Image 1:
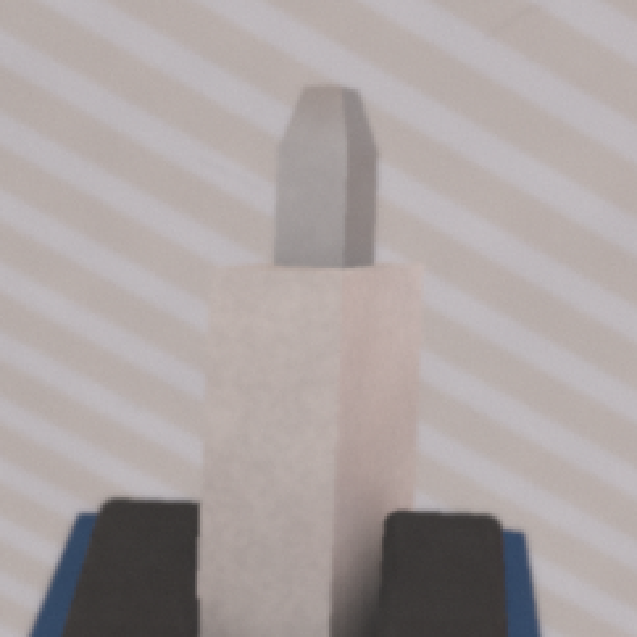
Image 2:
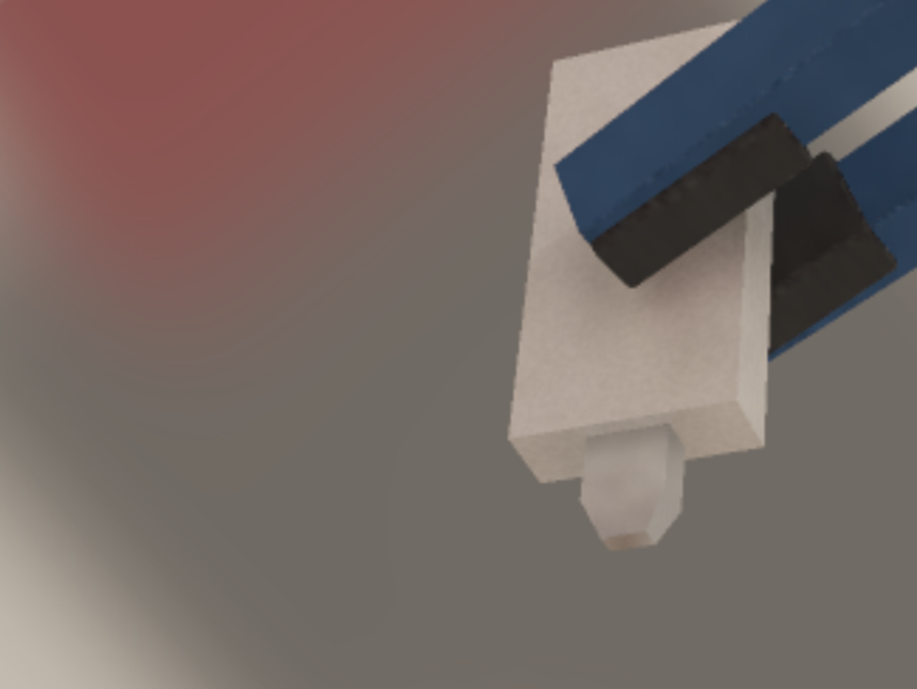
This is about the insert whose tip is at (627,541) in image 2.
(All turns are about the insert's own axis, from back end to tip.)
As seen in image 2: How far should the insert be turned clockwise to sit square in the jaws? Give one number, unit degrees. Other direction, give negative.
-11.8
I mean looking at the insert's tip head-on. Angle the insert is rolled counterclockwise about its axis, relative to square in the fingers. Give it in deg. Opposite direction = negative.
-11.8
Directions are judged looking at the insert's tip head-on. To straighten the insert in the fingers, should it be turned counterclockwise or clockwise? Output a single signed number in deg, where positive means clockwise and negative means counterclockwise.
-11.8
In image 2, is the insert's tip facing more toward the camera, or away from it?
Toward
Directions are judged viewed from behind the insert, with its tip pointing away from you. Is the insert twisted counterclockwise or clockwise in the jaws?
Counterclockwise
